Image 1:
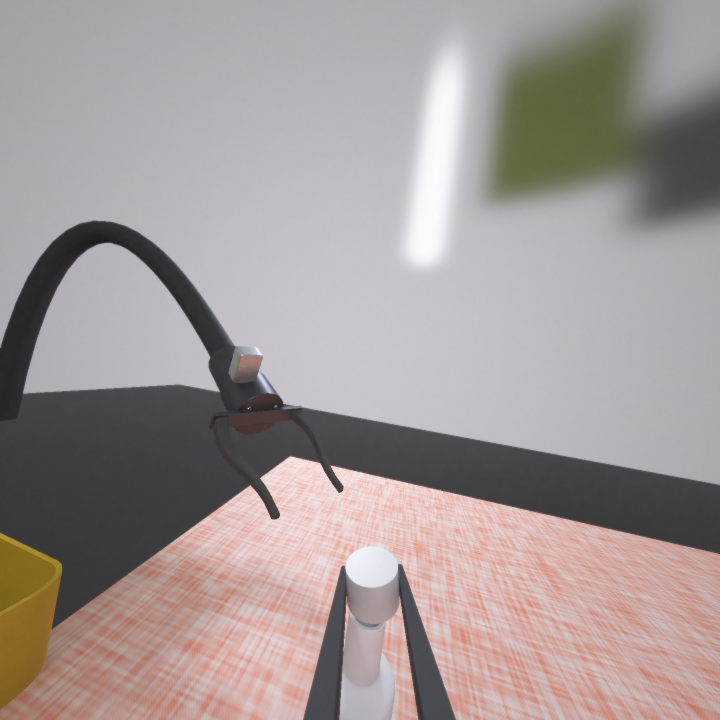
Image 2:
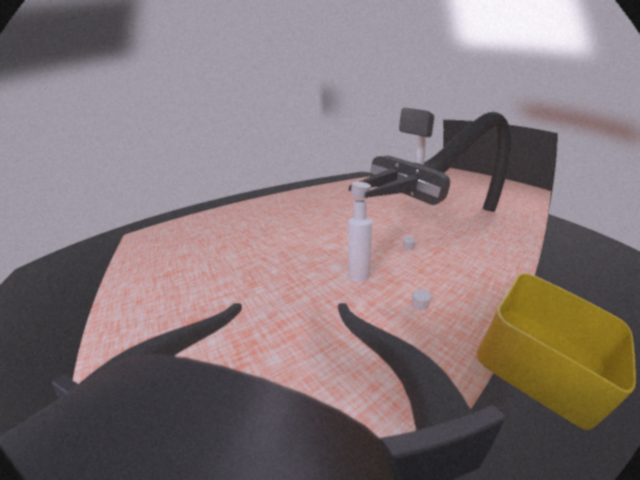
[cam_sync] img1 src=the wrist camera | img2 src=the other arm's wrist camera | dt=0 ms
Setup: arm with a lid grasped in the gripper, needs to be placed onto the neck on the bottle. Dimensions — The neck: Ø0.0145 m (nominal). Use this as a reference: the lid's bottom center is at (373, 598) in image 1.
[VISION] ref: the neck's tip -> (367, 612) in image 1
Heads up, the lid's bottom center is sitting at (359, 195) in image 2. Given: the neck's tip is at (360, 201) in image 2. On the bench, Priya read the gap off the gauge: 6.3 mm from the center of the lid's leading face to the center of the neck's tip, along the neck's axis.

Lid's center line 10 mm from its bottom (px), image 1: (372, 572)
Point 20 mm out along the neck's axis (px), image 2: (359, 183)
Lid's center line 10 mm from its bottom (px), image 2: (361, 187)
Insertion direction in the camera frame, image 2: [0.06, 0.91, 0.41]
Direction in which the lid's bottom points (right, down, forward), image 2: [-0.09, 0.85, 0.52]
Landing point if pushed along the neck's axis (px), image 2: (359, 200)
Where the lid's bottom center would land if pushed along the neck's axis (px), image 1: (370, 615)

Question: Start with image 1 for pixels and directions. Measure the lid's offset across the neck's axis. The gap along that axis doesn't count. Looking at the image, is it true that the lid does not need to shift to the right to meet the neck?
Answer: Yes

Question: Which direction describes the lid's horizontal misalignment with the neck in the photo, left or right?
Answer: Right

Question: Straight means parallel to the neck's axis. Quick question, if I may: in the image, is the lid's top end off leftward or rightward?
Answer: It is off 10° leftward.

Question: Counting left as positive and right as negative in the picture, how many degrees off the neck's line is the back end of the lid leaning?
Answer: 10°

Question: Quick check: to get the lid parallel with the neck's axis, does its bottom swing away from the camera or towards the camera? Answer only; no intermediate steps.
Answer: Towards

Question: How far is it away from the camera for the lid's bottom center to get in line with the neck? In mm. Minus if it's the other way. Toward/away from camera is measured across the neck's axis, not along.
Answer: 0.9

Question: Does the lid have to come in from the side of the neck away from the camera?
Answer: No

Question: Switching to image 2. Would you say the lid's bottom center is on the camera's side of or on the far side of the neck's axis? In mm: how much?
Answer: Far side, 1.5 mm
